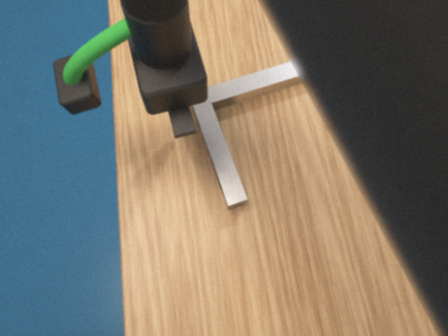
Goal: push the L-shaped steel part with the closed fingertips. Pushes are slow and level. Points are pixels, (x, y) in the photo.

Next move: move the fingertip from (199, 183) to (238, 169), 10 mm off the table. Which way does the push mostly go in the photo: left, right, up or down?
right

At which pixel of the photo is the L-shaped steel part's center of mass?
(243, 112)

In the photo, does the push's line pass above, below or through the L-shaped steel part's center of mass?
Below it

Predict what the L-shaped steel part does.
It slides, and turns counterclockwise by about 10° (seen from above).
